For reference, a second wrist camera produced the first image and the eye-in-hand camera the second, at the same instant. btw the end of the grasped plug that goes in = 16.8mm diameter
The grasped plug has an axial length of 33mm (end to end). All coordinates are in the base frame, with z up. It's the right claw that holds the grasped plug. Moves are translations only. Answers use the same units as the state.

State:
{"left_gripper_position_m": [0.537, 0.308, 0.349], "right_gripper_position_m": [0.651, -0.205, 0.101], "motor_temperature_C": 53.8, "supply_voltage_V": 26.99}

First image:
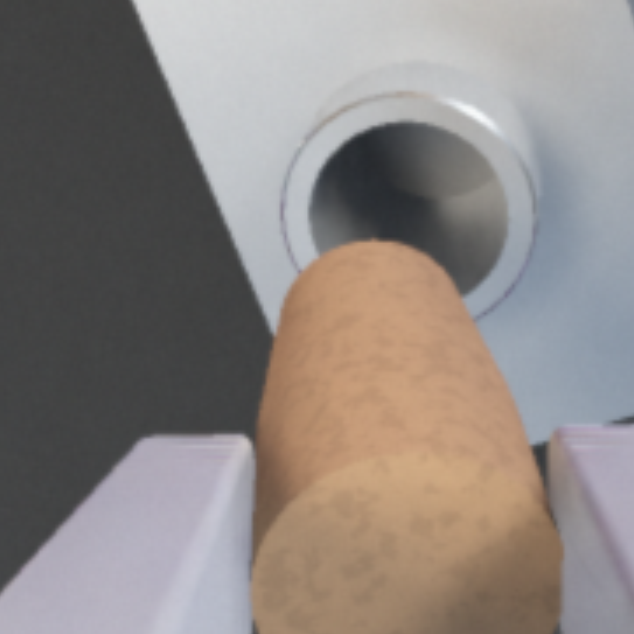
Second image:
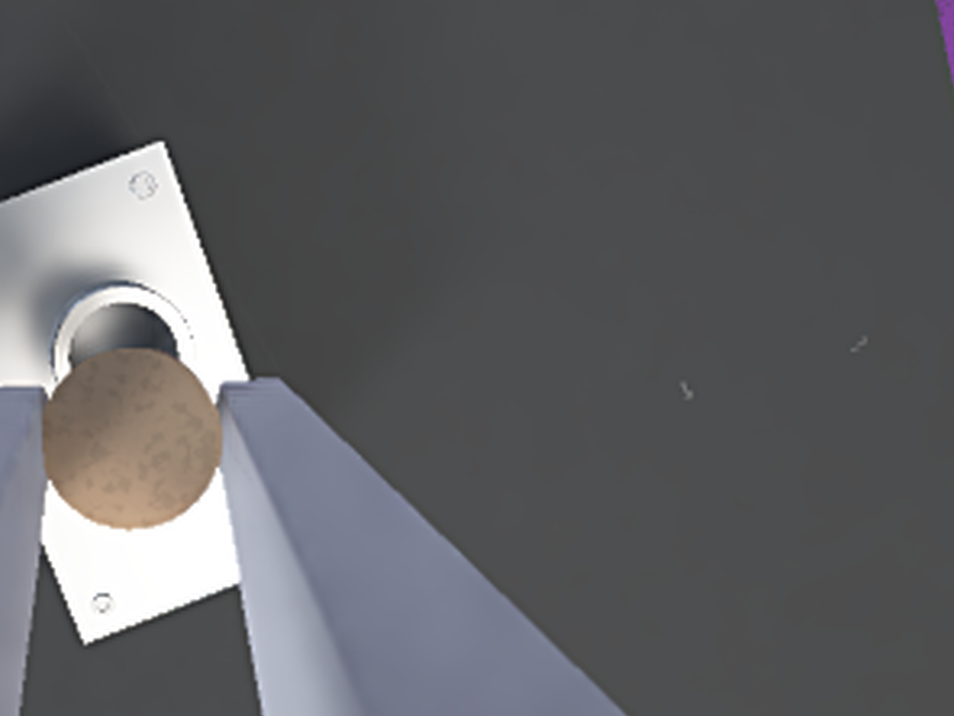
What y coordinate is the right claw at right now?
-0.205
